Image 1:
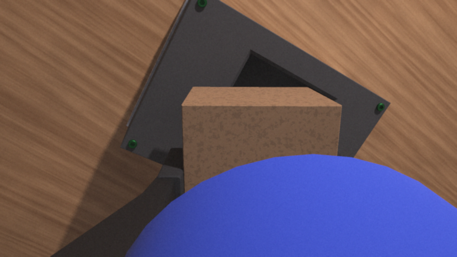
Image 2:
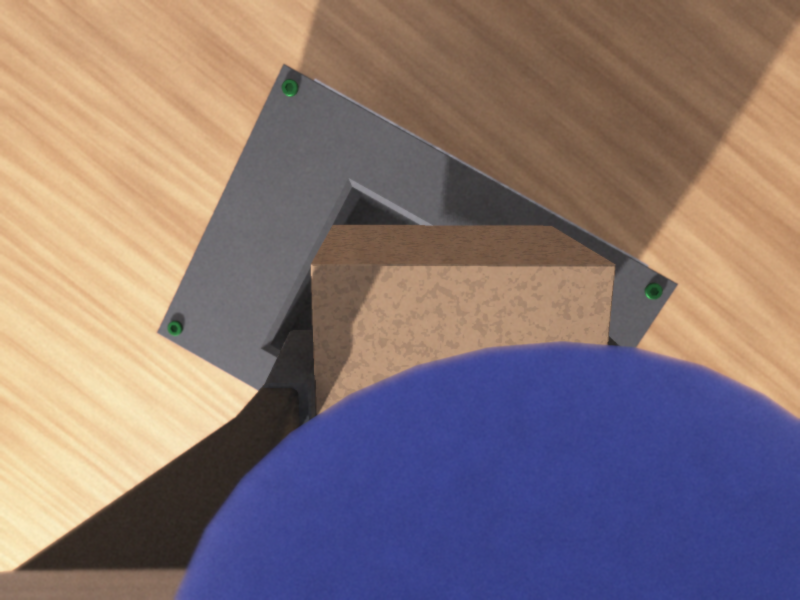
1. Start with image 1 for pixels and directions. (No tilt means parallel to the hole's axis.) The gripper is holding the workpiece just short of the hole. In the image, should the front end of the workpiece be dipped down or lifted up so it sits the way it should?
up
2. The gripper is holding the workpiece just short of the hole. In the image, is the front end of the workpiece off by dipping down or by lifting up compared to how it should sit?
down
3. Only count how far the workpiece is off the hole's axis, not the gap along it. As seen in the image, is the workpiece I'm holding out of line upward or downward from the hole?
downward
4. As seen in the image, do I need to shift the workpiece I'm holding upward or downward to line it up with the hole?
upward
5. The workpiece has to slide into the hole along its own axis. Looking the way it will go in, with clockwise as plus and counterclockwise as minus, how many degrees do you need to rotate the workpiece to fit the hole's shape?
+28°
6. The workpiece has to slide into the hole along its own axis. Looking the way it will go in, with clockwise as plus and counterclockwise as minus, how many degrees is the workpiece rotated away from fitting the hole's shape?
-28°
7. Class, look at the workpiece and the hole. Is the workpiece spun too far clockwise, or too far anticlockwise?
anticlockwise
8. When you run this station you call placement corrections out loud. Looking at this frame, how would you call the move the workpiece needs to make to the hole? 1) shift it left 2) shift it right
2
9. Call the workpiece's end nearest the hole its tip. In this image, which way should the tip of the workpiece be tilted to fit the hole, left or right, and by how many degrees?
Left, 8 degrees
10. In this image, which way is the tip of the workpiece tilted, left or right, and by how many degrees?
Right, 8 degrees
